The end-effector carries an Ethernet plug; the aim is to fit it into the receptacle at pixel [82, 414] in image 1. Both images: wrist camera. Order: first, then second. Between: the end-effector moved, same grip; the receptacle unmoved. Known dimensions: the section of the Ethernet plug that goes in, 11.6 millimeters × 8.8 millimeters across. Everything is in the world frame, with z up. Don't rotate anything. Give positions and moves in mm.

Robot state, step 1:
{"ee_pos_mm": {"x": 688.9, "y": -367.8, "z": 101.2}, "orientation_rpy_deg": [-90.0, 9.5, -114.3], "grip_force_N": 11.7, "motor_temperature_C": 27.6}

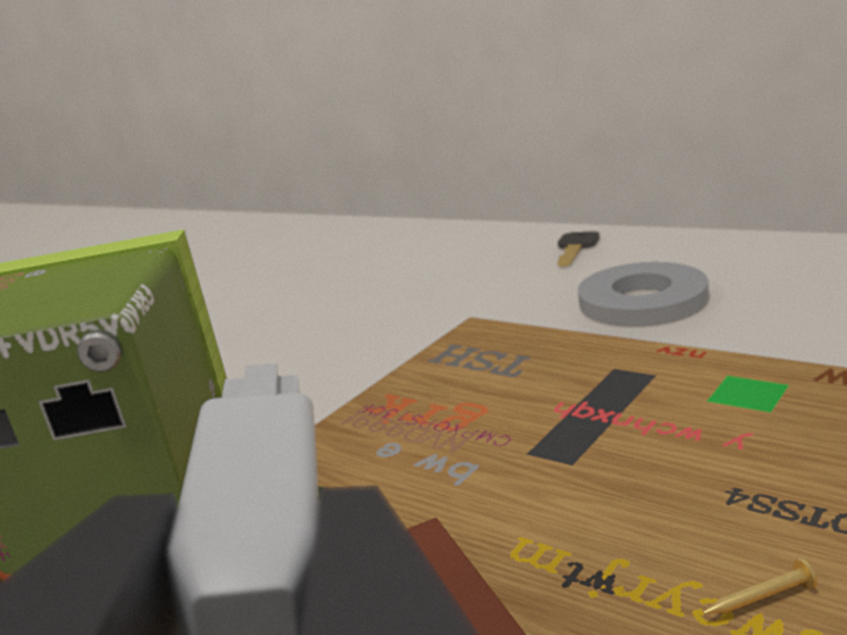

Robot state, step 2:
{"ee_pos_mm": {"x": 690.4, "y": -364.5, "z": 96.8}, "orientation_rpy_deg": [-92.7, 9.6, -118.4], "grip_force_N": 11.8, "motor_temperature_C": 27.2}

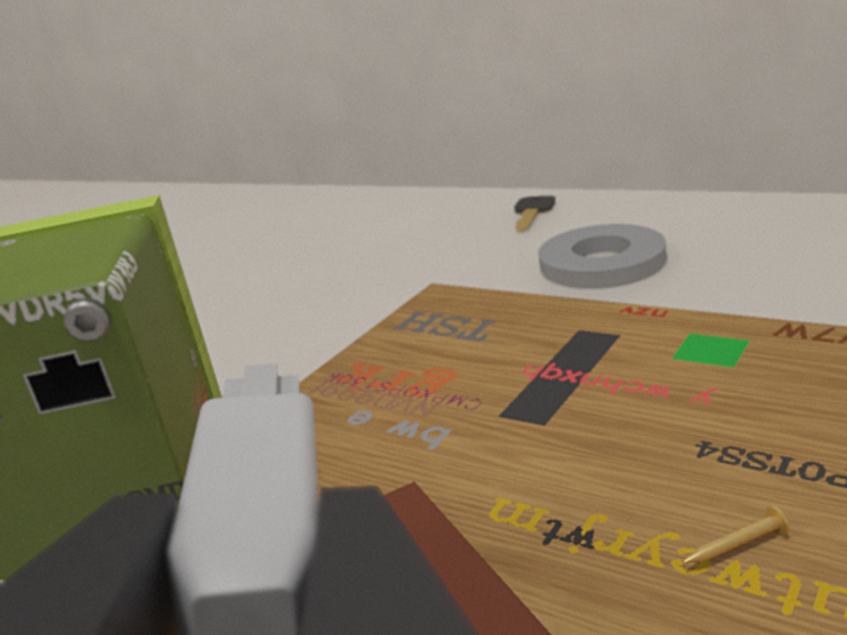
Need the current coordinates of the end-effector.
{"x": 690.4, "y": -364.5, "z": 96.8}

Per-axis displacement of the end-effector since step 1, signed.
{"x": 1.5, "y": 3.3, "z": -4.4}
